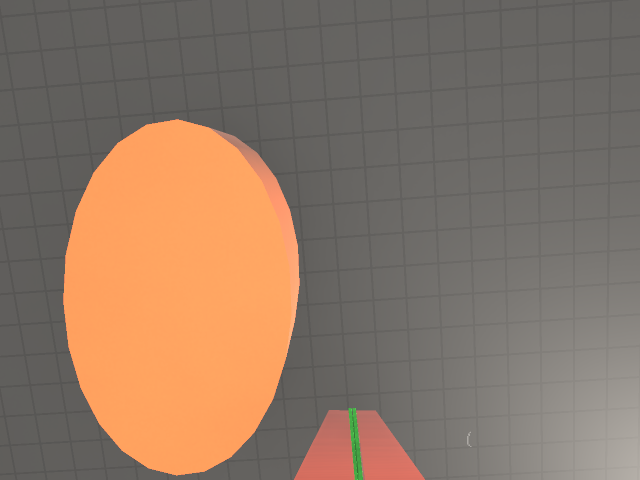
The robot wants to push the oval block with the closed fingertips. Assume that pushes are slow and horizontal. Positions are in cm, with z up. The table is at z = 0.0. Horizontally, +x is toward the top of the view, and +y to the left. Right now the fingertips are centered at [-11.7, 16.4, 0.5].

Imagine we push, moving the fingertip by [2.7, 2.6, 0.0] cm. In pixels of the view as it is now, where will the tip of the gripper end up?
[255, 327]

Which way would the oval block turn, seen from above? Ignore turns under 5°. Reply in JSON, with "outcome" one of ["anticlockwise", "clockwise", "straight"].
{"outcome": "straight"}
